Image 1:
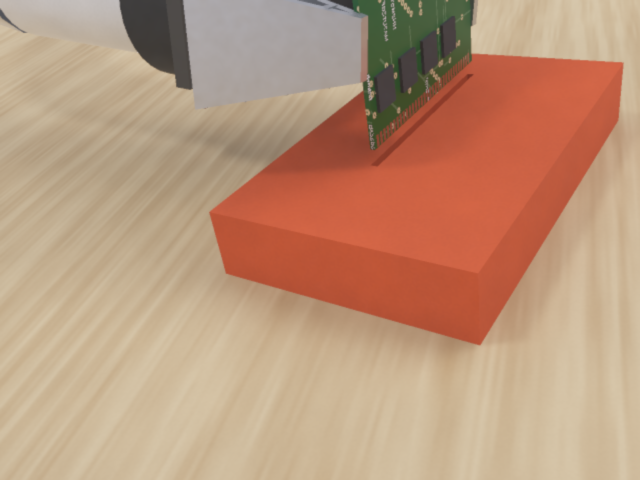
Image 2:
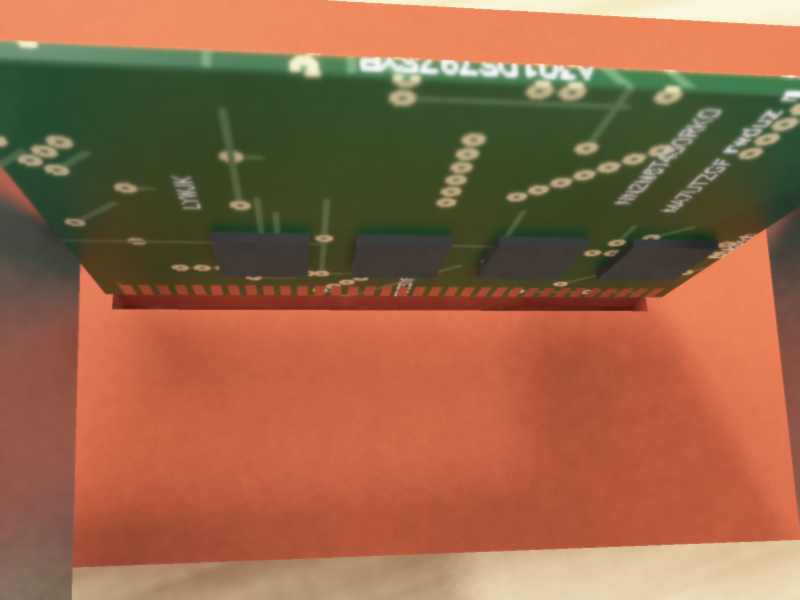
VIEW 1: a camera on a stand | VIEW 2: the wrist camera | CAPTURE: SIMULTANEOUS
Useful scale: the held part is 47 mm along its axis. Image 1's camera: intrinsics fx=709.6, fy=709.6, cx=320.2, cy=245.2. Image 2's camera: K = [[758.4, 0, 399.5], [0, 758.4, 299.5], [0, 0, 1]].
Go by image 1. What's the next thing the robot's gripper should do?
It's lined up and straight, so slide it straight in.

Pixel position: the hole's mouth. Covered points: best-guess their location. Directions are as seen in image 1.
[427, 115]

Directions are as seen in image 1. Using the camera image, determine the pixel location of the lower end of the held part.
[426, 101]

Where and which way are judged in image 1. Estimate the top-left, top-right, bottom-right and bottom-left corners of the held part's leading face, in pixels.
[372, 147], [466, 62], [470, 62], [377, 148]

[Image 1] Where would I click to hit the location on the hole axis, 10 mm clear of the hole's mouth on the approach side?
[425, 85]

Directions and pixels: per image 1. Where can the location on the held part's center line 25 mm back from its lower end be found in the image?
[420, 21]

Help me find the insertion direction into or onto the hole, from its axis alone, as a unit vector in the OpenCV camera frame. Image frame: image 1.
[0.15, 0.82, 0.55]

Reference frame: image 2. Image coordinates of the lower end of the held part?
[396, 290]

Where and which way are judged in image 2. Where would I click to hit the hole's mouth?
[391, 301]

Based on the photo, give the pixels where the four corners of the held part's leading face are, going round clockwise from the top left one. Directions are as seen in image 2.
[118, 282], [649, 286], [651, 298], [117, 295]

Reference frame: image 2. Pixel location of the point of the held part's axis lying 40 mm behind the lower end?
[460, 125]

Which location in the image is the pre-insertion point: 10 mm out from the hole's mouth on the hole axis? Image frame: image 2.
[401, 276]

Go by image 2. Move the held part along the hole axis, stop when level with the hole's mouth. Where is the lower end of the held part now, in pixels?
[391, 301]

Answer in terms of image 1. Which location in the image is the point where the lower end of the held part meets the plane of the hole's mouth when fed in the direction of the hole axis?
[427, 115]
